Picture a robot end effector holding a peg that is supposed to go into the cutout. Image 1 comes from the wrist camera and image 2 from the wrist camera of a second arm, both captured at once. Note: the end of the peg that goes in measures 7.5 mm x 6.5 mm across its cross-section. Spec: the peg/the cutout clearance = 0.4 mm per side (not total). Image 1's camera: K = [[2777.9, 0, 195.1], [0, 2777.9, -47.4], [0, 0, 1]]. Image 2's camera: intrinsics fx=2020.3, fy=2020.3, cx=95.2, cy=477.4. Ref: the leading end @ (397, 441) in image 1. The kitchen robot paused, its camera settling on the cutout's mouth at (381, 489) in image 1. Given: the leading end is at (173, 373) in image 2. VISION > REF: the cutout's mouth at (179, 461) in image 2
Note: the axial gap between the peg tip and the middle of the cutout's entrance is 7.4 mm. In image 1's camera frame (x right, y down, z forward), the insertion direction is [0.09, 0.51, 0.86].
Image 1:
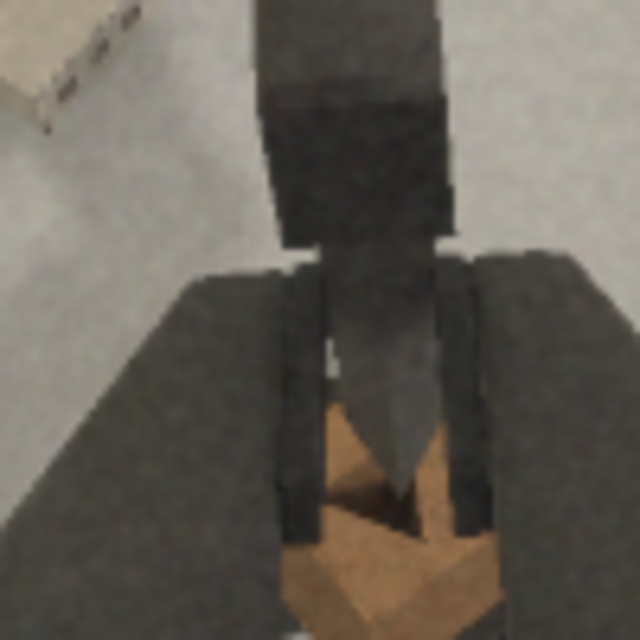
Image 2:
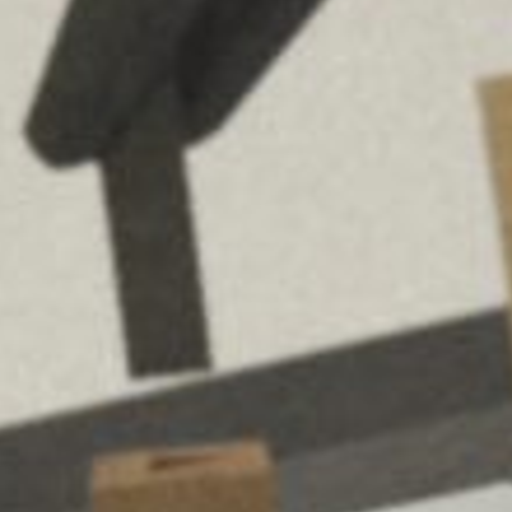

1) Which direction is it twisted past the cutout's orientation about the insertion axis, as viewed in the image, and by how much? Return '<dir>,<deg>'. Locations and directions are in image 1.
clockwise,34

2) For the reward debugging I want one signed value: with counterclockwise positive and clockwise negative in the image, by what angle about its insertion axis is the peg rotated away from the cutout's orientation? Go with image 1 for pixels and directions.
-34°

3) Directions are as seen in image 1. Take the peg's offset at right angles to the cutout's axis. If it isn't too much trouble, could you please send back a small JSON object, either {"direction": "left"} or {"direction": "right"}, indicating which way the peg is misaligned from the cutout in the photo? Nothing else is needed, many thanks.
{"direction": "right"}

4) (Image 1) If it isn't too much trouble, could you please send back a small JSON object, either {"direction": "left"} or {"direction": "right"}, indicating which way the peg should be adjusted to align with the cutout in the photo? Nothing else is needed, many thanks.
{"direction": "left"}

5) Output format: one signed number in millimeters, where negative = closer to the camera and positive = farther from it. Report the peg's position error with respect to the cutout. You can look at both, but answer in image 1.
0.8

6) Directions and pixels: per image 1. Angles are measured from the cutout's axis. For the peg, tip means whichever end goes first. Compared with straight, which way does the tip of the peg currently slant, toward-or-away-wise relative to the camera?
Toward the camera

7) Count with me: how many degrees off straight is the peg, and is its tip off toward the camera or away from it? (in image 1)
2 degrees, toward the camera.
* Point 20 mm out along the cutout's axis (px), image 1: (372, 386)
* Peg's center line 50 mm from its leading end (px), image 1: (355, 97)
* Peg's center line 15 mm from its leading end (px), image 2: (149, 199)
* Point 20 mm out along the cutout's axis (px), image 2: (156, 227)
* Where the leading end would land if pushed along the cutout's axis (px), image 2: (181, 457)
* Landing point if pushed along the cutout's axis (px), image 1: (400, 477)
